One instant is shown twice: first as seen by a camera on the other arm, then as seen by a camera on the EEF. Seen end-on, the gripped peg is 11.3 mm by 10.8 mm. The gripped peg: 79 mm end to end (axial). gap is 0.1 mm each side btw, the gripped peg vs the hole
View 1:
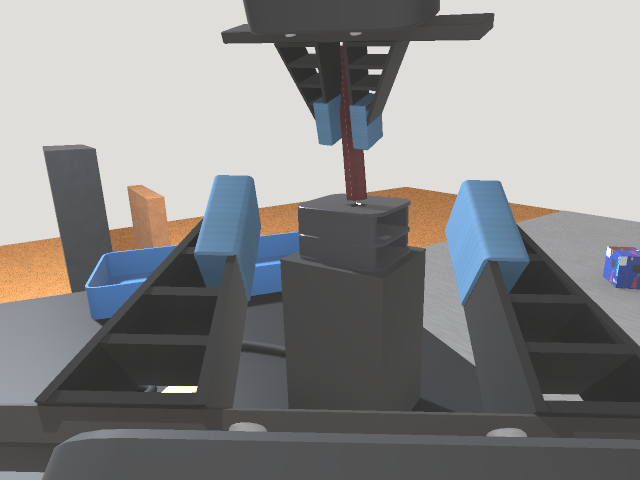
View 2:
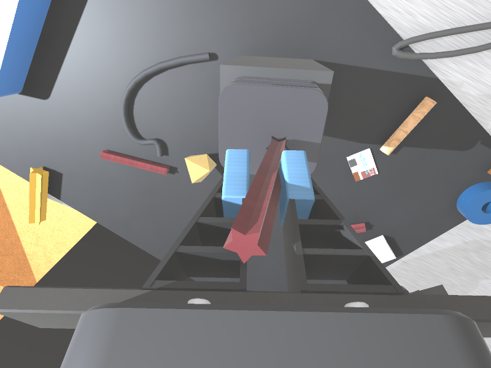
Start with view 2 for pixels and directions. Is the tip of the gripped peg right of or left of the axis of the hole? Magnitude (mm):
0.0 mm

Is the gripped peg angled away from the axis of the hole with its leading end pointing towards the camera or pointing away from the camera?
away

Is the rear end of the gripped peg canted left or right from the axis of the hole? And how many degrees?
left, 6.0°

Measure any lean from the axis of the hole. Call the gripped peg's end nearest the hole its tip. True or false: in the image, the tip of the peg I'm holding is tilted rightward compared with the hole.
True

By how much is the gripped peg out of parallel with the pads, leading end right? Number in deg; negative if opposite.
12.0
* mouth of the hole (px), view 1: (357, 205)
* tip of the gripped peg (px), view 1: (357, 199)
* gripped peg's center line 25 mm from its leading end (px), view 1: (353, 153)
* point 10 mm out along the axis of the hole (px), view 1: (357, 186)
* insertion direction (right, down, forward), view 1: [0.03, 0.97, 0.26]
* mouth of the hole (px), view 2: (278, 146)
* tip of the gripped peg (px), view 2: (278, 148)
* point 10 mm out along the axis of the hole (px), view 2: (278, 153)
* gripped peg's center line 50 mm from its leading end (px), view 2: (263, 191)
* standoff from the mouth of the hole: 2.8 mm
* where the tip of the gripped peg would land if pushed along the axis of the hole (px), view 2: (278, 146)
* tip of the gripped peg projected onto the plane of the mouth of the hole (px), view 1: (357, 205)

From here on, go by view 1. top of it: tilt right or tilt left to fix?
right

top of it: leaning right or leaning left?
left

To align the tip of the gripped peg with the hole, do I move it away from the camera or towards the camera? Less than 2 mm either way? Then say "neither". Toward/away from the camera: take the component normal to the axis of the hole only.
neither
